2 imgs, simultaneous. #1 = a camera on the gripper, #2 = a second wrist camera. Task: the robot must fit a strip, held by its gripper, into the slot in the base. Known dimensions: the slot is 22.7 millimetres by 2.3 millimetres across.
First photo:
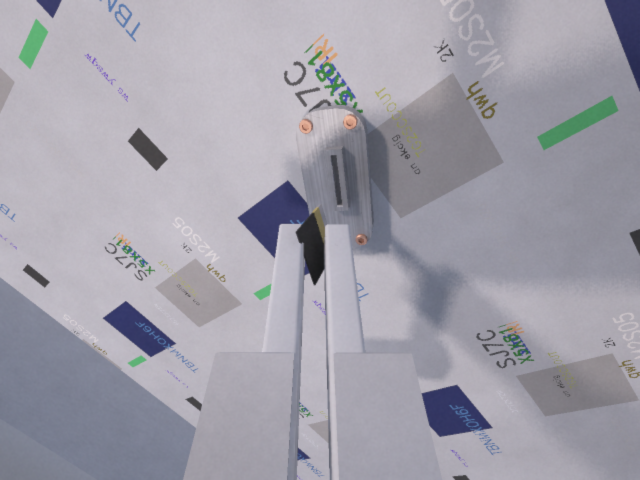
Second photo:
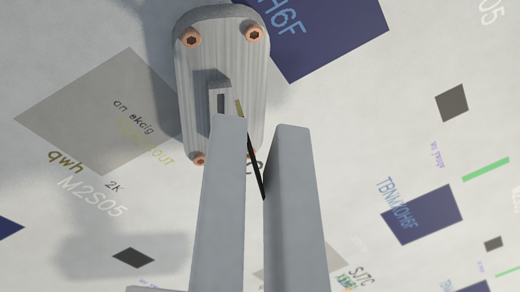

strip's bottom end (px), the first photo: (327, 227)
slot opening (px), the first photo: (336, 181)
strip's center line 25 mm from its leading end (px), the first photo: (308, 255)
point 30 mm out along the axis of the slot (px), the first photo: (321, 214)
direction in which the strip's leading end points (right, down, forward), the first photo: [0.29, -0.43, 0.85]
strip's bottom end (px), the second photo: (239, 111)
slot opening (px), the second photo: (221, 119)
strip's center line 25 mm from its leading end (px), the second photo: (260, 183)
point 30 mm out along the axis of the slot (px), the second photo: (236, 191)
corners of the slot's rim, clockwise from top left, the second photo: (216, 94), (224, 94), (224, 141), (218, 142)
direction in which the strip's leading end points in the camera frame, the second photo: [-0.25, -0.80, 0.54]
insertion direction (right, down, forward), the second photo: [-0.20, -0.74, 0.64]
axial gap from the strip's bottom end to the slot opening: 0.013 m
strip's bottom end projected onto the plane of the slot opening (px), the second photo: (231, 83)
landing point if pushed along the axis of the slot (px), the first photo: (333, 213)

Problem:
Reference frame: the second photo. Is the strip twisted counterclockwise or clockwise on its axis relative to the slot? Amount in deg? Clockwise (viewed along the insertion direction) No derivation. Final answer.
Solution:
counterclockwise, 10°

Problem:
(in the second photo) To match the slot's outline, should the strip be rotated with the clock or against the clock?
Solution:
with

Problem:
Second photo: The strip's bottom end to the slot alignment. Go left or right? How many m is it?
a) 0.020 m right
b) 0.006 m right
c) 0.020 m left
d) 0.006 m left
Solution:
d

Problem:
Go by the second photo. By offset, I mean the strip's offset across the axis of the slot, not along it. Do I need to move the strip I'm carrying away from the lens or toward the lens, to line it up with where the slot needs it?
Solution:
I need to move it away from the lens.

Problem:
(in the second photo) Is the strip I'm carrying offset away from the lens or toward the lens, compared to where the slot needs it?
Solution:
It's offset toward the lens.

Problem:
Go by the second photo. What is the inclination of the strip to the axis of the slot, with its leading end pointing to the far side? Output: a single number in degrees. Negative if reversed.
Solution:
-7

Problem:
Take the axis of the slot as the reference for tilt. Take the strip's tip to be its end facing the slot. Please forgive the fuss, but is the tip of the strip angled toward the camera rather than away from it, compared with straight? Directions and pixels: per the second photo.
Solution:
Yes

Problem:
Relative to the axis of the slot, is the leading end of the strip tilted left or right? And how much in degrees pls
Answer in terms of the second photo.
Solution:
left, 2°

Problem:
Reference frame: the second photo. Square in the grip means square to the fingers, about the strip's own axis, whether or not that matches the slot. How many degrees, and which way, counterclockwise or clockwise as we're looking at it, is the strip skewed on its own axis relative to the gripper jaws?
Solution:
18 degrees counterclockwise

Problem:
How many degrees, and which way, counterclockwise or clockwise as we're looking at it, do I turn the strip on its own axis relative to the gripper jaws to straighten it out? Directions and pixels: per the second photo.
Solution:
18 degrees clockwise
